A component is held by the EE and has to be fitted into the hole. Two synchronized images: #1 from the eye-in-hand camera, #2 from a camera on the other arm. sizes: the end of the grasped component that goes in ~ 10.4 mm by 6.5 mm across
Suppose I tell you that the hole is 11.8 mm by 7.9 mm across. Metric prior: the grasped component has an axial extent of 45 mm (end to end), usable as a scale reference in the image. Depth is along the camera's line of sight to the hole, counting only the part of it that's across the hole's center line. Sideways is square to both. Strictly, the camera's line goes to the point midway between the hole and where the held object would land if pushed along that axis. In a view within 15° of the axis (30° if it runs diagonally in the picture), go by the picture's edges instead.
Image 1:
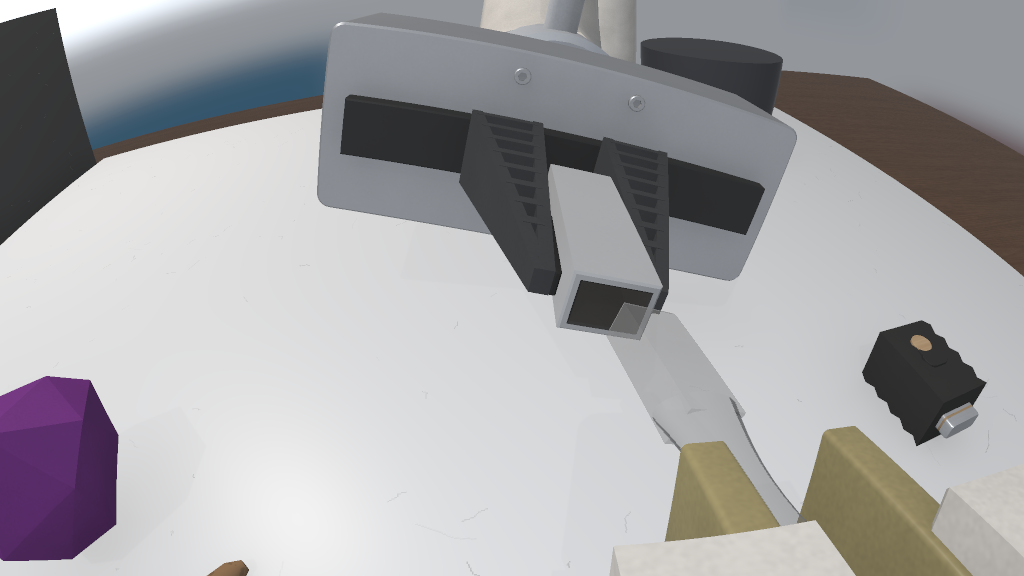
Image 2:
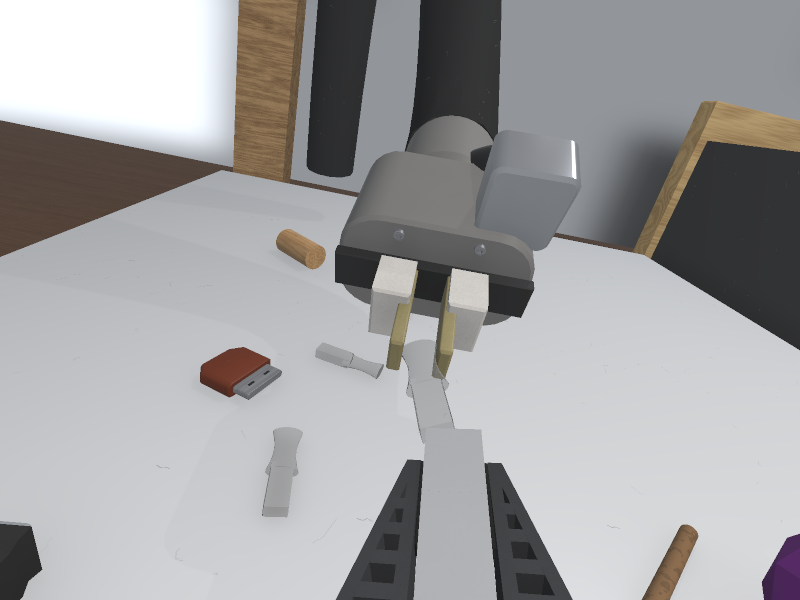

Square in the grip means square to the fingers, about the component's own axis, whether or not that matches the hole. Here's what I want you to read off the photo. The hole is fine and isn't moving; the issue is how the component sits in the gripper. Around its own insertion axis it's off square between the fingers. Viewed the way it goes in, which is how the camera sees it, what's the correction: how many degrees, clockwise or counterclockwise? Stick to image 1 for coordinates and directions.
22 degrees counterclockwise

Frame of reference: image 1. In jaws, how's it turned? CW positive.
+22°

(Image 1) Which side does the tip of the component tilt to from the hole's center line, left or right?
Left

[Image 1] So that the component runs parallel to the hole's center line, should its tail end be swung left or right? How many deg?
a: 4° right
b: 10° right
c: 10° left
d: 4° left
c

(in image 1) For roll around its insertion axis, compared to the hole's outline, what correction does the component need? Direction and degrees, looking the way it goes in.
Counterclockwise 9°

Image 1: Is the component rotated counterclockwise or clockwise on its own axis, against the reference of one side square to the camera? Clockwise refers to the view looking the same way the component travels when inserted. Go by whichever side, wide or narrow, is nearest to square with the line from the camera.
Counterclockwise

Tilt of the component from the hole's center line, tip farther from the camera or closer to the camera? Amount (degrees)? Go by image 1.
Closer, 5°

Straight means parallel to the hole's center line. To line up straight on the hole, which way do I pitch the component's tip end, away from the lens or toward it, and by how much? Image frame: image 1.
Away from the lens, 5°

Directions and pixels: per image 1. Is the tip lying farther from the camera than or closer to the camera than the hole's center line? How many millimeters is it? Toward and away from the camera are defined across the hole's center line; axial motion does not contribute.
Farther, 2 mm

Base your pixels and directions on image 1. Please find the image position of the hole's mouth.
(609, 308)

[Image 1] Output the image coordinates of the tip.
(640, 323)

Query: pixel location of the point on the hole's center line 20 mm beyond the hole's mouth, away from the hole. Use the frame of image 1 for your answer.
(632, 393)

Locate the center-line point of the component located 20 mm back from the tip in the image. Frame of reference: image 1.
(695, 410)

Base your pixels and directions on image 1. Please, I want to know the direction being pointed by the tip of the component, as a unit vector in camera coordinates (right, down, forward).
[-0.20, -0.54, 0.81]

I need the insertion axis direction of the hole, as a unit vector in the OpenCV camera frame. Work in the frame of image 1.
[-0.01, -0.54, 0.84]

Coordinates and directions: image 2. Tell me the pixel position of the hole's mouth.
(453, 442)

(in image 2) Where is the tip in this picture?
(437, 432)

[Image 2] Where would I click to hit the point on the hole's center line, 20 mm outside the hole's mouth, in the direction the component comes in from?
(453, 397)

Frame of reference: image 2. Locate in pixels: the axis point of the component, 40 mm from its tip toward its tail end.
(419, 355)

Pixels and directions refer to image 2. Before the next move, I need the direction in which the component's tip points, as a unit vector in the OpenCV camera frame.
[0.09, 0.45, -0.89]

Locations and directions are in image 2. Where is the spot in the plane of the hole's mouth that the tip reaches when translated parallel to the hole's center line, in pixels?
(437, 441)

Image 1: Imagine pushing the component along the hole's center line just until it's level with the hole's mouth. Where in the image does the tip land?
(636, 311)

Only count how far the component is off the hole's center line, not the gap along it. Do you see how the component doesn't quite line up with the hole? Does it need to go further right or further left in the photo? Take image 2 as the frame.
It needs to go further right.

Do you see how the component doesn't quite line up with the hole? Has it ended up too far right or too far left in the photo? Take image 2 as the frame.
It's ended up too far left.

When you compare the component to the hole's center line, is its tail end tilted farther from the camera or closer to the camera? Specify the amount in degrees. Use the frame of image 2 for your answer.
Closer, 1°
